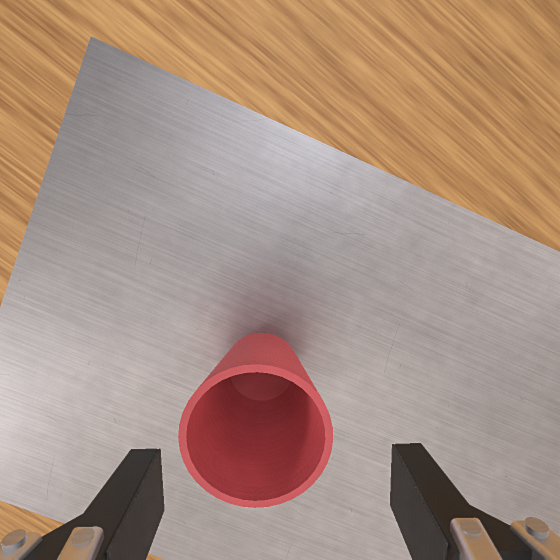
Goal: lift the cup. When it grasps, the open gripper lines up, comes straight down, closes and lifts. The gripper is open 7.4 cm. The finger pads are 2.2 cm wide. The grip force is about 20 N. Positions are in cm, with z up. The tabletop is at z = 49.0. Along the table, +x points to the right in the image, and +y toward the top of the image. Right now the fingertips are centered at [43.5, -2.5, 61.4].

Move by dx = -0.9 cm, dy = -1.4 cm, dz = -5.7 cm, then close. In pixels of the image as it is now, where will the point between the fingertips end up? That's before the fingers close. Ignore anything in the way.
[258, 423]

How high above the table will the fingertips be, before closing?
6.6 cm

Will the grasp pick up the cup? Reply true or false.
true

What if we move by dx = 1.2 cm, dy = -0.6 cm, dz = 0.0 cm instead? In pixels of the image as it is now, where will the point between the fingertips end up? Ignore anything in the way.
[313, 492]

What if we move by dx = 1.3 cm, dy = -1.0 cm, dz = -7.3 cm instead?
[301, 401]
